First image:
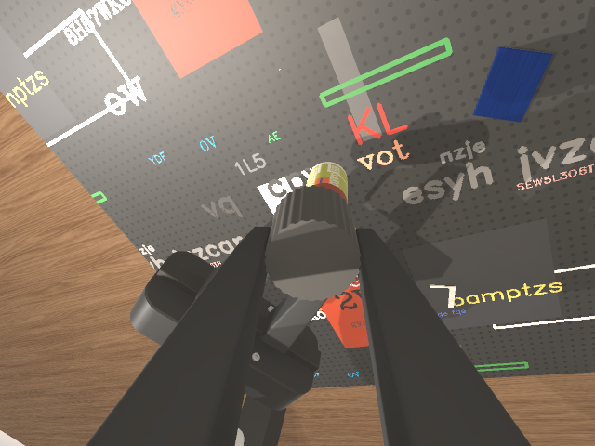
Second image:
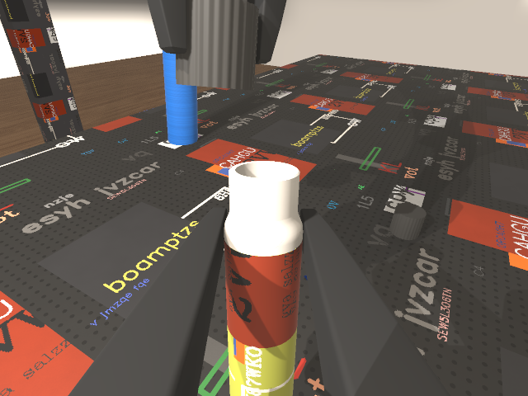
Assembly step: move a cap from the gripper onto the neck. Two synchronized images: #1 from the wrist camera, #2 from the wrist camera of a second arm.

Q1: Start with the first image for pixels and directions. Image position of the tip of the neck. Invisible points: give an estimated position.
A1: x=316, y=259

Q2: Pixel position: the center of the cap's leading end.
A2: x=313, y=222

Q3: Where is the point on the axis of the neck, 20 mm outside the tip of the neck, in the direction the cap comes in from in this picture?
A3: x=313, y=285

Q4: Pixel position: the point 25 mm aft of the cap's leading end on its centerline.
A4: x=312, y=259

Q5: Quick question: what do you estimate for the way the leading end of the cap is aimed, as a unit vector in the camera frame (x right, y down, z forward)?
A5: [0.05, -0.46, 0.88]

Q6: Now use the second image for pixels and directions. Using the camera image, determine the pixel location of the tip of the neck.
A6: x=264, y=169

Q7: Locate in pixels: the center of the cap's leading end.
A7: x=215, y=87

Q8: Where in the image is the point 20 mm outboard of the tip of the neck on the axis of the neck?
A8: x=265, y=107

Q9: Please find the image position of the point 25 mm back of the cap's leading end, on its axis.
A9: x=217, y=12

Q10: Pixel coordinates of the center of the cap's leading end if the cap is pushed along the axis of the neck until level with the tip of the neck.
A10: x=218, y=151

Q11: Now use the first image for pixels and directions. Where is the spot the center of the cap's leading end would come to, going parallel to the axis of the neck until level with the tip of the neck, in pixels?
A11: x=317, y=196

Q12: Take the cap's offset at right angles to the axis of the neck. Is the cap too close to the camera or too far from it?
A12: Too close

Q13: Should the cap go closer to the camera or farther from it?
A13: Farther

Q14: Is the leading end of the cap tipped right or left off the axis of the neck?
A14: Left

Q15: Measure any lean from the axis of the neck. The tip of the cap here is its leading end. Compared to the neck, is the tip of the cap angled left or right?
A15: Left.

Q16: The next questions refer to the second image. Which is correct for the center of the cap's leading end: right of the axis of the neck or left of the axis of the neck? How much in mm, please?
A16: Left, 17 mm

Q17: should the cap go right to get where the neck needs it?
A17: yes

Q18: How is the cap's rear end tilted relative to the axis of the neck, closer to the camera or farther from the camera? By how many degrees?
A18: Farther, 2°

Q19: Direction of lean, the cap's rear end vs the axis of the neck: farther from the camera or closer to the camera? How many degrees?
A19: Farther, 2°
